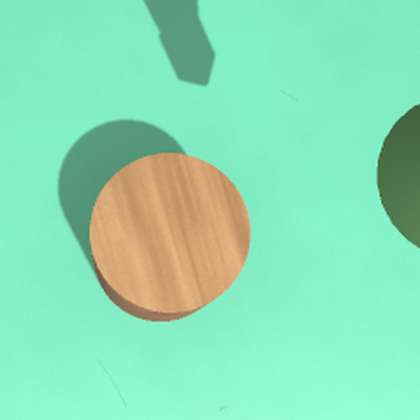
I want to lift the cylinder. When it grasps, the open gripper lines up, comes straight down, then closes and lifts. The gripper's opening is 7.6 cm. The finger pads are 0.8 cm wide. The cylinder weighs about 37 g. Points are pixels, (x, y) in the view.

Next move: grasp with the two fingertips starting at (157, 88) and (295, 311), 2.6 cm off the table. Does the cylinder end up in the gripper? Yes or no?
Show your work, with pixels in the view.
Way in: clear.
The fingers overlap it by 1.7 cm from their tips.
They meet a corner or a slope.
That's too steep for friction to hold.
Answer: No
